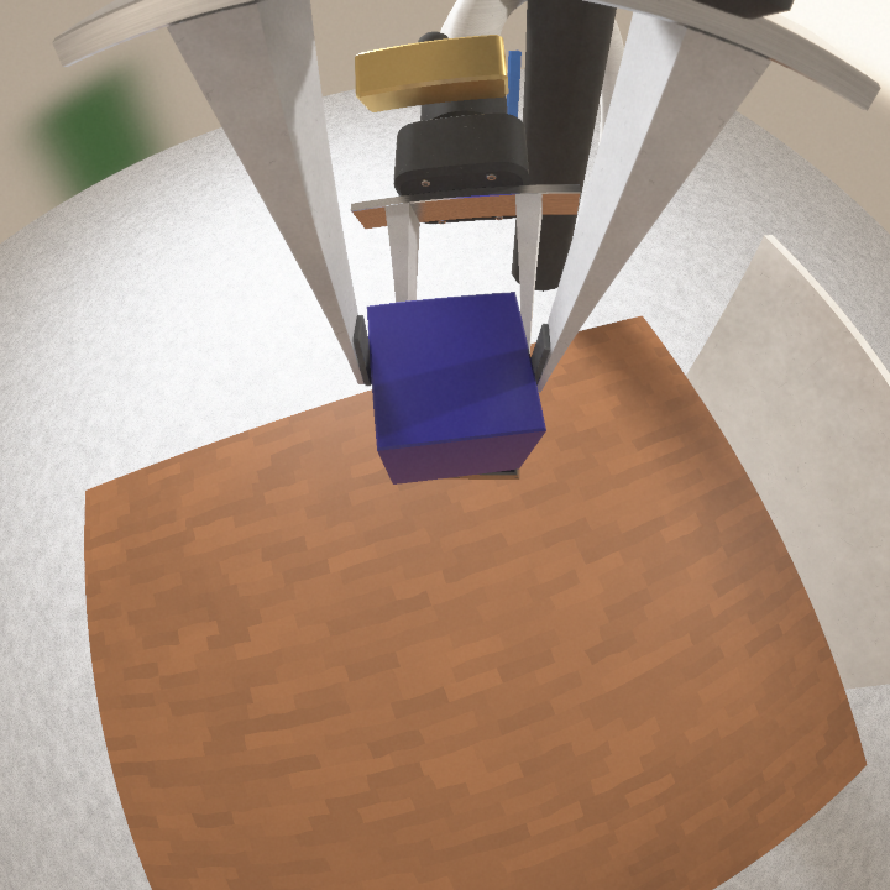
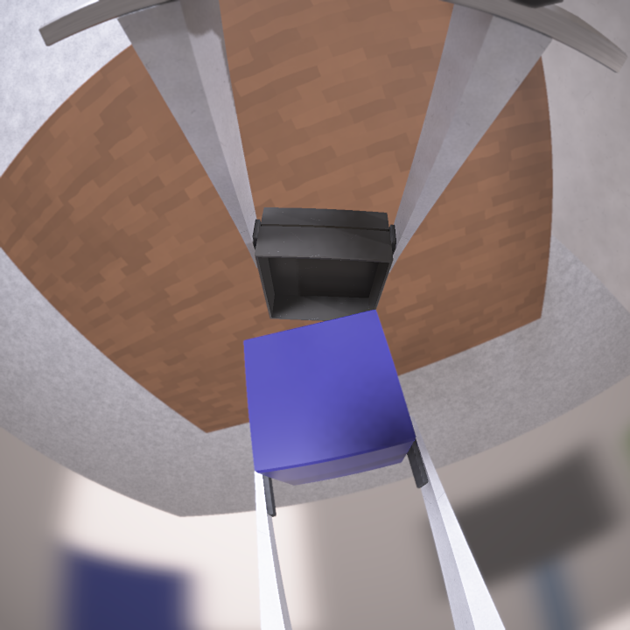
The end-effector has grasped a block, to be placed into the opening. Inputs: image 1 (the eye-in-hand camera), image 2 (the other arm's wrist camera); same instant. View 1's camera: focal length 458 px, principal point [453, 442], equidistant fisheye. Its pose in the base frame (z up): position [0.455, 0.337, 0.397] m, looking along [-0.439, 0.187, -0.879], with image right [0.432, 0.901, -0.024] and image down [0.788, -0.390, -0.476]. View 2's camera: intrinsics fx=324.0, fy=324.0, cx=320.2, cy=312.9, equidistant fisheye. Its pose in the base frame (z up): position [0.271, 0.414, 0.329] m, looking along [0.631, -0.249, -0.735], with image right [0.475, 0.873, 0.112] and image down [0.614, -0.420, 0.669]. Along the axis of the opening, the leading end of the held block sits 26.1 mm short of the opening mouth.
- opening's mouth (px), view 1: [459, 417]
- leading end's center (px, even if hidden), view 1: [448, 417]
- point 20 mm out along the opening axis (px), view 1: [451, 406]
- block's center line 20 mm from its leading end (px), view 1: [449, 398]
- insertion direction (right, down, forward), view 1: [0.18, 0.16, 0.97]
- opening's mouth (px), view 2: [322, 294]
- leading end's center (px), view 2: [319, 354]
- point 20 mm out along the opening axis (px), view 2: [320, 335]
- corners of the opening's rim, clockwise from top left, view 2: [257, 257], [389, 262], [369, 322], [271, 318]
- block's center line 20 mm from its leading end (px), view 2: [328, 399]
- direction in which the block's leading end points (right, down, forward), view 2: [-0.17, -0.80, 0.58]
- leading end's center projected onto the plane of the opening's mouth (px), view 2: [321, 300]
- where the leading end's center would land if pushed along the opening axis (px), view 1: [459, 429]
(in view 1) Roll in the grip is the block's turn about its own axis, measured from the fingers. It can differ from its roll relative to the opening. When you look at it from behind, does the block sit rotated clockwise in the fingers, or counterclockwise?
counterclockwise
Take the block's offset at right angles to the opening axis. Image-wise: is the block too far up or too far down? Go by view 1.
Too far down
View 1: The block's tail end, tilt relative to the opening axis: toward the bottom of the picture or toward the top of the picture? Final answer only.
up
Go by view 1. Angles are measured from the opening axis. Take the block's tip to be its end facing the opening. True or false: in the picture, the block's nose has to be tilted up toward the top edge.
True
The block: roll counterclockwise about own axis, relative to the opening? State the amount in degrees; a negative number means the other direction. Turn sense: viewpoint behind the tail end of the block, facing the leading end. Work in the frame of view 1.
10
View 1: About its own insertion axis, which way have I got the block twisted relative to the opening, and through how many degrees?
Counterclockwise, through 10 degrees.
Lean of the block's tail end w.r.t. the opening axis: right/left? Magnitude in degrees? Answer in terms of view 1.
12° right
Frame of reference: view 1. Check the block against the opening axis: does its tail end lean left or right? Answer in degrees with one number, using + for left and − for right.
-12
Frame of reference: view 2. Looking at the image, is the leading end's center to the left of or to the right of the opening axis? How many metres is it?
0.000 m
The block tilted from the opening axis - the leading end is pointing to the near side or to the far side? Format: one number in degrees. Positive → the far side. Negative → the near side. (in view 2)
8
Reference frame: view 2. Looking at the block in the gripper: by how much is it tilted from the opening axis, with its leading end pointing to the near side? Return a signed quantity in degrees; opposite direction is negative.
-8
